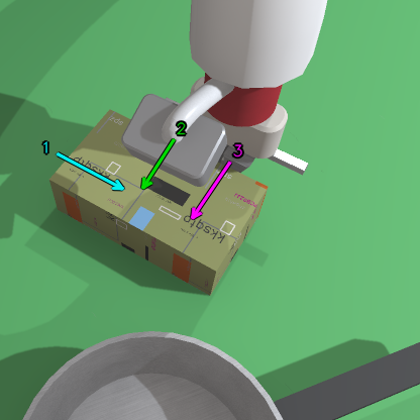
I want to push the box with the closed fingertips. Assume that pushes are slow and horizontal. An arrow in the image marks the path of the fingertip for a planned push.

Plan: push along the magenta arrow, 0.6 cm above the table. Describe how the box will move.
It slides, and turns clockwise by about 15° (seen from above).
